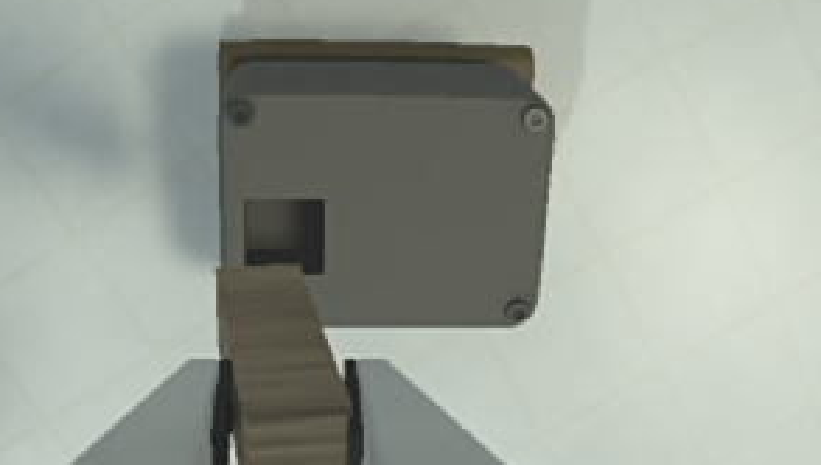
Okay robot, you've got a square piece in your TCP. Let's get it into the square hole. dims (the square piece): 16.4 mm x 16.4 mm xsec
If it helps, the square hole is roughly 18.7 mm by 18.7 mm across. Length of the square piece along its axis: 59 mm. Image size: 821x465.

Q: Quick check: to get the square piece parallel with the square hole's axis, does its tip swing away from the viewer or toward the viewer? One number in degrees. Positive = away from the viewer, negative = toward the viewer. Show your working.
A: Tip at (256, 302)
50 mm back along its center line: (290, 430)
If it were straight, that would be at (248, 433)
The difference has a component of 2.5 px toward the viewer
At about 5.44 px/mm, that's 2.5 / 5.44 = 0.5 mm
Its rear end leans asin(0.5 / 50) = 1° that way, so its tip points away from the viewer
=> -1

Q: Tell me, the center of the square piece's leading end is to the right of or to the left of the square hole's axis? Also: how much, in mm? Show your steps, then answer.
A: Tip at (256, 302), square hole at (284, 237)
Gap along the axis ≈ 37.5 mm
Pushed straight in, it lands at (261, 236)
Its miss has a component of 23.1 px to the left
Scale that way ≈ 4.33 px/mm
Offset = 23.1 / 4.33 = 5.3 mm
=> 5.3 mm left

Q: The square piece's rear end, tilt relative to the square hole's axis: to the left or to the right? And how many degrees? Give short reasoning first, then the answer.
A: Tip at (256, 302)
50 mm back along its center line: (290, 430)
If it were straight, that would be at (248, 433)
The difference has a component of 41.5 px to the right
At about 6.36 px/mm, that's 41.5 / 6.36 = 6.5 mm
Its rear end leans asin(6.5 / 50) = 7° that way, so its tip points to the left
=> 7 degrees right

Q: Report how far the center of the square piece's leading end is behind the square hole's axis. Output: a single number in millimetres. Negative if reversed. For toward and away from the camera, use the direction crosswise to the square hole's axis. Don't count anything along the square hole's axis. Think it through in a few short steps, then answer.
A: Tip at (256, 302), square hole at (284, 237)
Gap along the axis ≈ 37.5 mm
Pushed straight in, it lands at (261, 236)
Its miss has a component of 0.2 px toward the viewer
Scale that way ≈ 4.03 px/mm
Offset = 0.2 / 4.03 = 0.0 mm
=> 0.0

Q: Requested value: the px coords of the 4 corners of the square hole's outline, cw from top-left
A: (243, 199), (325, 199), (324, 274), (244, 274)

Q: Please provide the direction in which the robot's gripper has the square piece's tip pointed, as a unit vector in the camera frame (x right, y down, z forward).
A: [-0.13, -0.47, 0.87]

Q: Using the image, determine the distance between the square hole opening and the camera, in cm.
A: 24.5 cm
